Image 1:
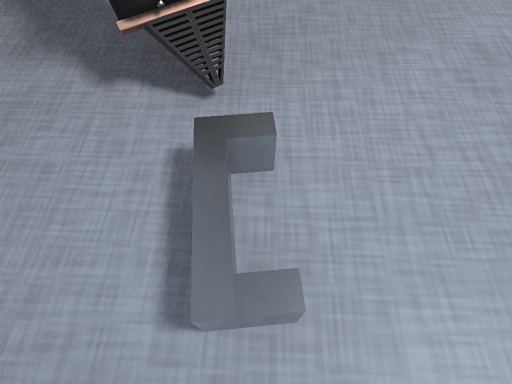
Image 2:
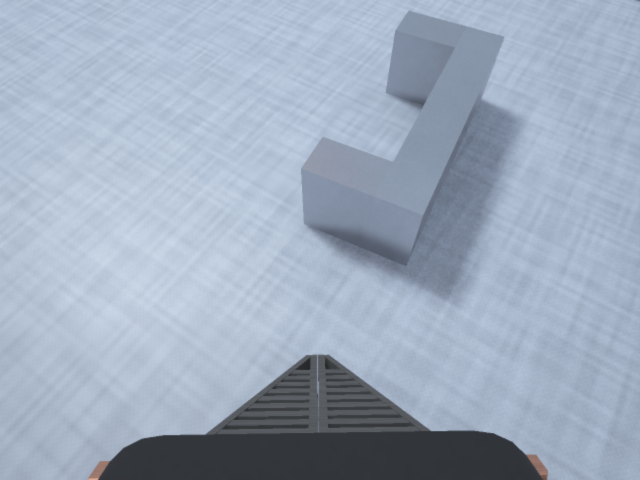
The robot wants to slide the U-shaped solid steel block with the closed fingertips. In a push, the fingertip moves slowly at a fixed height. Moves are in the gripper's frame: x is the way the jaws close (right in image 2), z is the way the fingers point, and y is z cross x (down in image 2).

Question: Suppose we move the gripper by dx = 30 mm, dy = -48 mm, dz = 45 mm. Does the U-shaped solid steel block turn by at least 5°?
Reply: No.

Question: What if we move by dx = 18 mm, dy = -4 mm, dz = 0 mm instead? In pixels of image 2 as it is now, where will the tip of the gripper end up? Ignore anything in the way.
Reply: (372, 354)

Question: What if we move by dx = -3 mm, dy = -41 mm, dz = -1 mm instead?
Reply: (306, 243)
